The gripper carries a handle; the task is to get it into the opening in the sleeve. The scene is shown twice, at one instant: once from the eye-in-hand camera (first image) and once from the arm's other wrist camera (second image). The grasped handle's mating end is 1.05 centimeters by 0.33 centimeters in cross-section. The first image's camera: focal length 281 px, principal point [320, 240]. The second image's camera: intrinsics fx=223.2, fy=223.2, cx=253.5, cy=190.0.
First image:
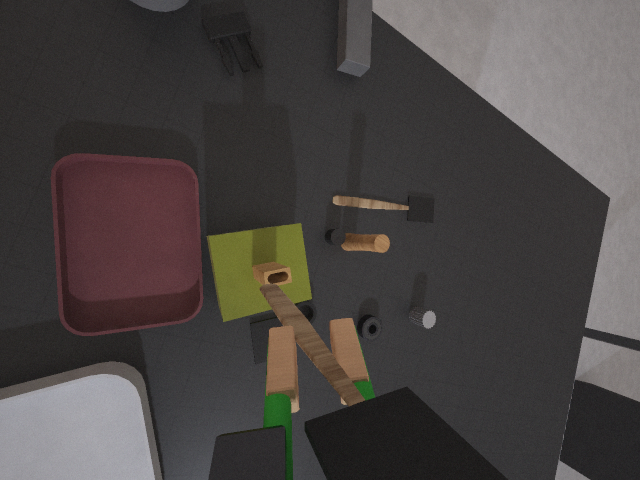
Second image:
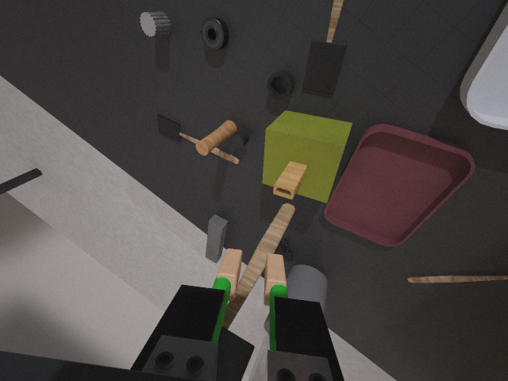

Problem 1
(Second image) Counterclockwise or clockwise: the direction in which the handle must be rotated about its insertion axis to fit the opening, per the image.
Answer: counterclockwise

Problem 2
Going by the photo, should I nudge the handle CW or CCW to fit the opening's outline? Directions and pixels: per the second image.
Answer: Nudge it 5° CCW.

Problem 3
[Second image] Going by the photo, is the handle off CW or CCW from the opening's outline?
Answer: It's off 5° CW.

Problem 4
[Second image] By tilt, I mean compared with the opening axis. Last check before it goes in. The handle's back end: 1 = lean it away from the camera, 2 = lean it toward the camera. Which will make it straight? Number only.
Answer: 1

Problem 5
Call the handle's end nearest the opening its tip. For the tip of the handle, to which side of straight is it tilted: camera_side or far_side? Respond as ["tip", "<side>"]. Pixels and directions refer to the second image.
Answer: ["tip", "far_side"]

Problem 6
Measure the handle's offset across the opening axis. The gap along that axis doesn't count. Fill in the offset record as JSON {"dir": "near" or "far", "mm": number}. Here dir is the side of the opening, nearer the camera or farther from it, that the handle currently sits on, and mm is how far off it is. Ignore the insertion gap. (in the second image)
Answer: {"dir": "near", "mm": 3.3}

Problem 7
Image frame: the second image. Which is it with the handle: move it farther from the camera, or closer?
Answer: Move it farther from the camera, 3.3 mm.

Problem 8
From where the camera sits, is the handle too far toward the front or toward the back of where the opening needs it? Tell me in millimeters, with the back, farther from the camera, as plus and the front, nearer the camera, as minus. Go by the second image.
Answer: -3.3 mm

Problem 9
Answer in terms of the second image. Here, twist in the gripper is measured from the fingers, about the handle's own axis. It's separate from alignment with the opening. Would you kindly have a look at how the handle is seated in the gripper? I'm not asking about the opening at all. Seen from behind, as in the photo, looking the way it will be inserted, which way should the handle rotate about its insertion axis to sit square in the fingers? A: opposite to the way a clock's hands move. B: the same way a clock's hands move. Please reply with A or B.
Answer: A

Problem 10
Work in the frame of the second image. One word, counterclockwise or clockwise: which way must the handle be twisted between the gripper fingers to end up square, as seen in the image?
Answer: counterclockwise

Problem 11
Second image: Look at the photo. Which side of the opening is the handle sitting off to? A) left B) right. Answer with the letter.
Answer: B

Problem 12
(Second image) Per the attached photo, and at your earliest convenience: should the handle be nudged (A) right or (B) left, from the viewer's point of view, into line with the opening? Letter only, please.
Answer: B

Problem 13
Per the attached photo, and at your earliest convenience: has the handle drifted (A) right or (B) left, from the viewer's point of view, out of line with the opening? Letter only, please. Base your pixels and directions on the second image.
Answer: A
